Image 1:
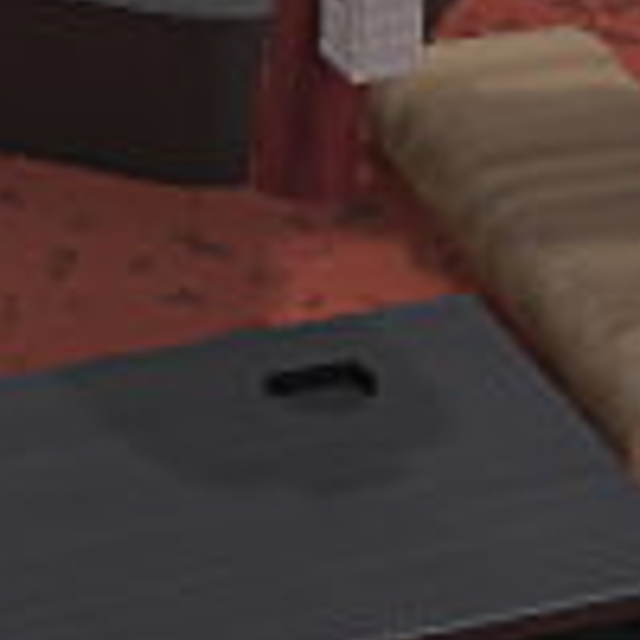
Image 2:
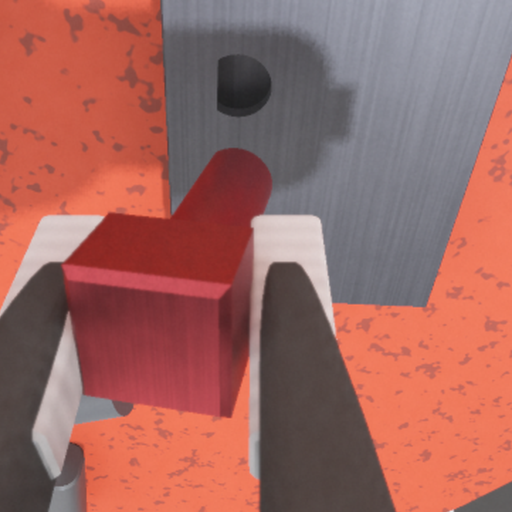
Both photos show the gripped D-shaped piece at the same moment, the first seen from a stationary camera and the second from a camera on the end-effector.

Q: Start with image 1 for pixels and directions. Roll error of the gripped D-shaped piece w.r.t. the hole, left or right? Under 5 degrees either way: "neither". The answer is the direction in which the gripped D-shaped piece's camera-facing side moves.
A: neither
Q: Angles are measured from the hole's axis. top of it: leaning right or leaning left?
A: right
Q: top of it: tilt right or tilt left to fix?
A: left
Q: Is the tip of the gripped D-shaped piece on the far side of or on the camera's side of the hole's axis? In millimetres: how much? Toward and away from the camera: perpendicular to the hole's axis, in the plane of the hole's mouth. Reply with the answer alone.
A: Camera's side, 2.3 mm
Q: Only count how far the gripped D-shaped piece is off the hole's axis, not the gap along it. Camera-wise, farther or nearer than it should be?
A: Nearer
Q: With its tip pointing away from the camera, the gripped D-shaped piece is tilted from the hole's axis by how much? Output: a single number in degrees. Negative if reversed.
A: -14
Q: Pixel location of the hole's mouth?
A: (320, 384)
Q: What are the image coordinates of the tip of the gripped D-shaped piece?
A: (300, 188)
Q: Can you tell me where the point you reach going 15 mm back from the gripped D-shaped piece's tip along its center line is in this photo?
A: (319, 57)
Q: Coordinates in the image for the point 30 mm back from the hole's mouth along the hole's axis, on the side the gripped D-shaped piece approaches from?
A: (332, 151)
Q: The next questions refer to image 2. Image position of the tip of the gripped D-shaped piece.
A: (236, 182)
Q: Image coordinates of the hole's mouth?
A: (237, 86)
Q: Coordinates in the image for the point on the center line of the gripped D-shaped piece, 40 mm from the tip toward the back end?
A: (151, 342)
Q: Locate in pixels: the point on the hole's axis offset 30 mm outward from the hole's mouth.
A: (231, 174)
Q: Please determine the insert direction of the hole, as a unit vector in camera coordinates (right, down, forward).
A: [0.01, -0.61, 0.79]
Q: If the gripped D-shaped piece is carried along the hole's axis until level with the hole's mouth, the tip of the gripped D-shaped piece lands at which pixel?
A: (240, 105)
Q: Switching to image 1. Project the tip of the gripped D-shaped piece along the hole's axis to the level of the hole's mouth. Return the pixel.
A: (290, 393)
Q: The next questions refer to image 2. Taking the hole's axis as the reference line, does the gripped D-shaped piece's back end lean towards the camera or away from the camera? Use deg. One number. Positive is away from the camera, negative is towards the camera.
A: -10
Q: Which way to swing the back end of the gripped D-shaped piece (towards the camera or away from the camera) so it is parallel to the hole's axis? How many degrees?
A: Away, 10 degrees
